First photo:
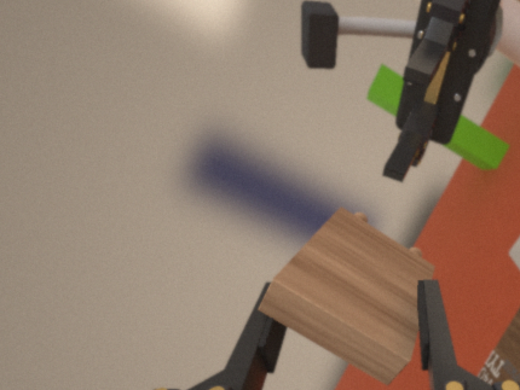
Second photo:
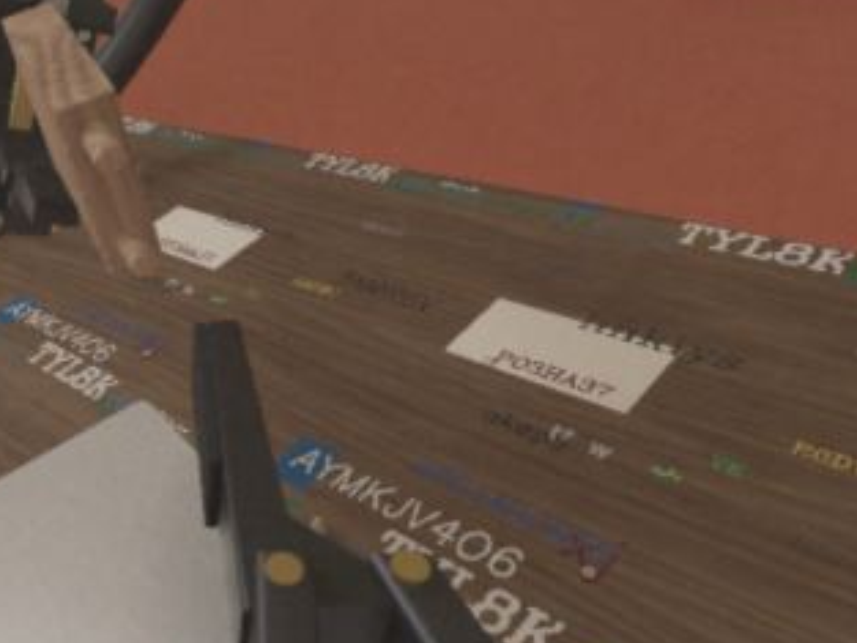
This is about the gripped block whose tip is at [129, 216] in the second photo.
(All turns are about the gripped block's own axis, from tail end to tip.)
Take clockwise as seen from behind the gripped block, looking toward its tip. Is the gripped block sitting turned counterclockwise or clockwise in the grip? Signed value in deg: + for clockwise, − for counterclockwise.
31
